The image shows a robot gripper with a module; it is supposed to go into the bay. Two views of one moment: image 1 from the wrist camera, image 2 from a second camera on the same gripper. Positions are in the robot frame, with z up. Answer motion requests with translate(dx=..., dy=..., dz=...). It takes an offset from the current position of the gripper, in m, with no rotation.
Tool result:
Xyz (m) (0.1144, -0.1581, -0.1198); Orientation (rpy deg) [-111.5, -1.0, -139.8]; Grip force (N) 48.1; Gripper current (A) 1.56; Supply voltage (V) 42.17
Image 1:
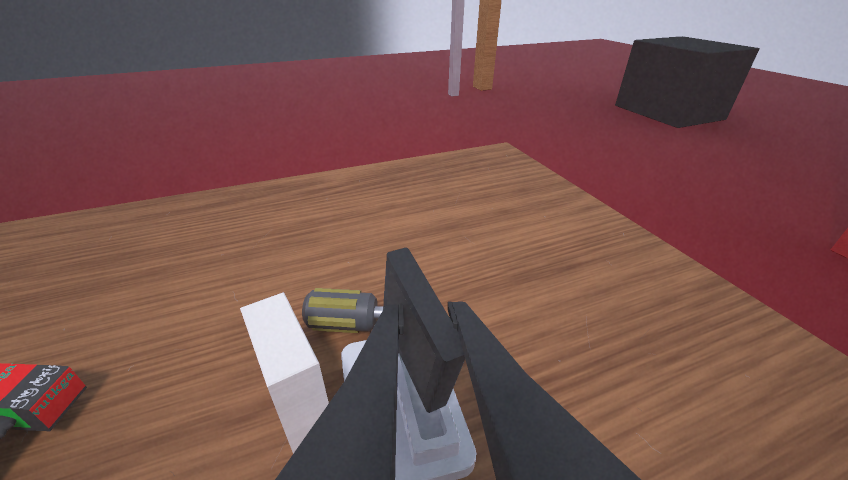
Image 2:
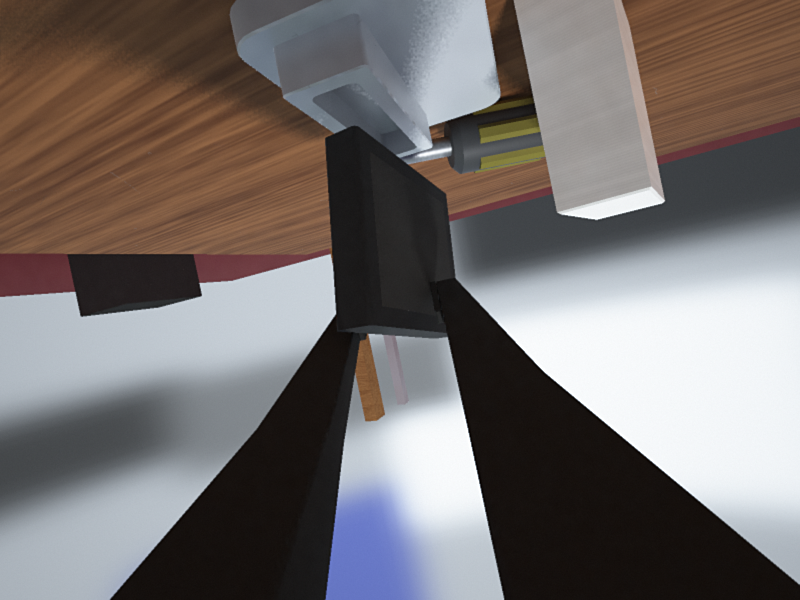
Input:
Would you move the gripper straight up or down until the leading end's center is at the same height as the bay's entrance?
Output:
translate(dx=0.0000, dy=0.0000, dz=-0.0117)

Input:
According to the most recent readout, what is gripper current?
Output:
1.56 A
